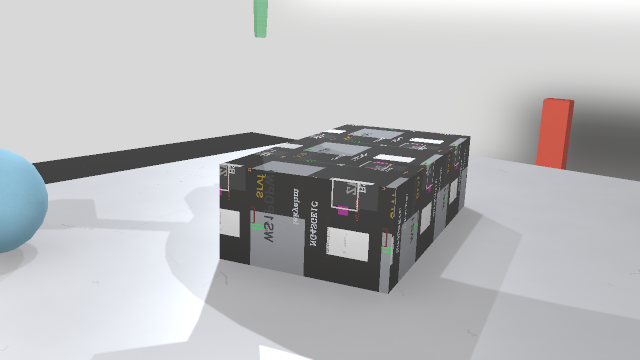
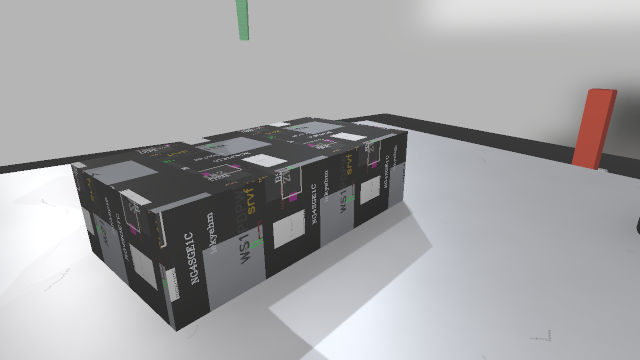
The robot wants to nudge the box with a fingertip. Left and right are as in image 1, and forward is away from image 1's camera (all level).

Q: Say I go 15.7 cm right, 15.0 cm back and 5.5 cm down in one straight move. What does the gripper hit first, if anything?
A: Nothing
